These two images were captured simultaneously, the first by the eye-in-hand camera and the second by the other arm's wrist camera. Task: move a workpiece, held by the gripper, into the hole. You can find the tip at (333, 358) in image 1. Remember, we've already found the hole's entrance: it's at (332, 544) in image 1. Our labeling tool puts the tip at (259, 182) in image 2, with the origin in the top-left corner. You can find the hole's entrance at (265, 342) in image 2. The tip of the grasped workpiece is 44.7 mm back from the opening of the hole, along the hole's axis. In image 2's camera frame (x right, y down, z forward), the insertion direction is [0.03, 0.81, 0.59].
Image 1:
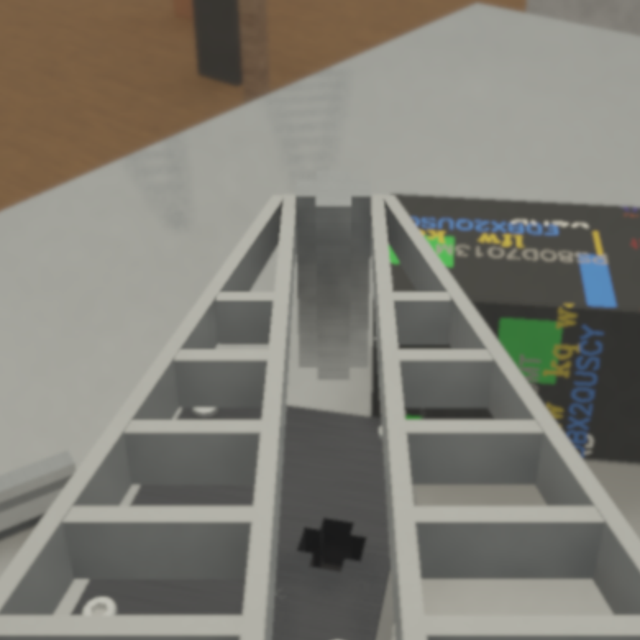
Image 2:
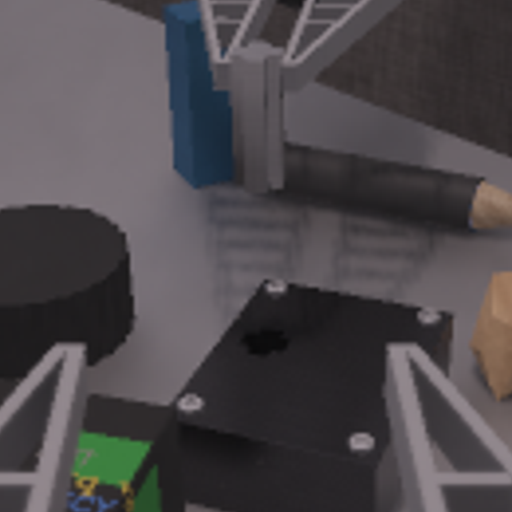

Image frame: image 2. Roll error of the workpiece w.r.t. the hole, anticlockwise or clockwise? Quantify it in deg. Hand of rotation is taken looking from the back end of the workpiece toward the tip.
Anticlockwise, 12°
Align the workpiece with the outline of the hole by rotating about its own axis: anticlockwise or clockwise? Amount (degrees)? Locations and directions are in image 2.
Clockwise, 12°
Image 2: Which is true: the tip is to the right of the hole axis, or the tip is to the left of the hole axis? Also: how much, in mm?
Left, 0.3 mm
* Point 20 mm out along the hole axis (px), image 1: (331, 465)
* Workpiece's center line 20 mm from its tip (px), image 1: (333, 256)
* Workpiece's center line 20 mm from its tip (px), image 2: (257, 102)
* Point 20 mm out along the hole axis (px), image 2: (263, 275)
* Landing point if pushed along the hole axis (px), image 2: (263, 340)
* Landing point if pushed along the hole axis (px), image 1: (334, 547)
